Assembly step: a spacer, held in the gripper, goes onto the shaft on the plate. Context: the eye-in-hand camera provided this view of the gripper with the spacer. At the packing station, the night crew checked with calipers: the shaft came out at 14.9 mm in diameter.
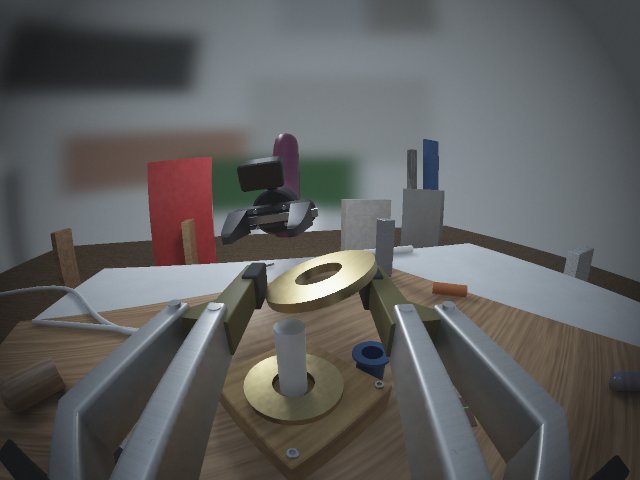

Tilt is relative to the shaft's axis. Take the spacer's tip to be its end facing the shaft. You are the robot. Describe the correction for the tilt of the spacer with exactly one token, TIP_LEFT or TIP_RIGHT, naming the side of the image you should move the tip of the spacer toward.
TIP_LEFT

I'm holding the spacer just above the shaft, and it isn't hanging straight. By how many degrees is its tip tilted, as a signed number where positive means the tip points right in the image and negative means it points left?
18.8°

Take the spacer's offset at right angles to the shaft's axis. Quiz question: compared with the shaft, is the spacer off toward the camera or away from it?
Away from it

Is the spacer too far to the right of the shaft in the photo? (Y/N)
Y

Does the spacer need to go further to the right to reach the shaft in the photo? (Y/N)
N
